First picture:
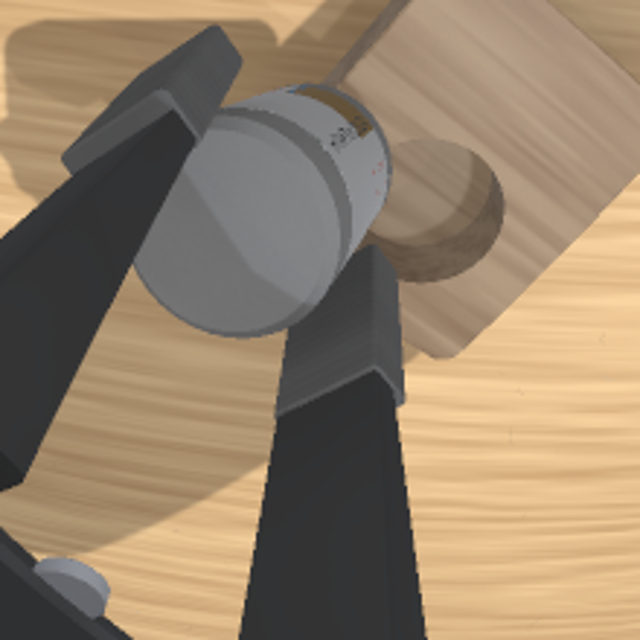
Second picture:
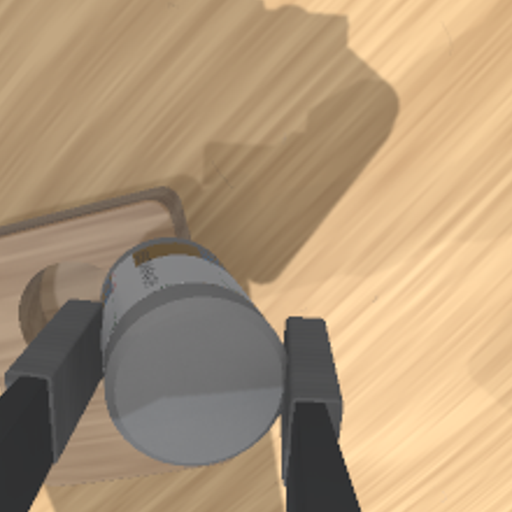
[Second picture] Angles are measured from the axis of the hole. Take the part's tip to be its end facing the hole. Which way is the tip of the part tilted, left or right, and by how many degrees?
Left, 15.2 degrees
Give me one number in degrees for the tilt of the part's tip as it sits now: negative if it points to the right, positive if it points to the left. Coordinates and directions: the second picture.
+15.2°
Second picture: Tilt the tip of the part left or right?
Right
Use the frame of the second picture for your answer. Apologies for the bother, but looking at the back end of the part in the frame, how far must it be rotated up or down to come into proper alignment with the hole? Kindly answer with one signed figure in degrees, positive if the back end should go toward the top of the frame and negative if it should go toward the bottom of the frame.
-2.1°
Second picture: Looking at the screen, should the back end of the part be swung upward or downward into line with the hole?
downward
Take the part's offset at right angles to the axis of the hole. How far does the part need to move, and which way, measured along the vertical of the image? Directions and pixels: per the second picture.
12 mm toward the bottom
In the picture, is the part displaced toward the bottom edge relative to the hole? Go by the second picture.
No
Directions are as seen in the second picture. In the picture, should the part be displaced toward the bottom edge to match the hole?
Yes
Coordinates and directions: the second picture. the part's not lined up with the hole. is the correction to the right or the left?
to the left
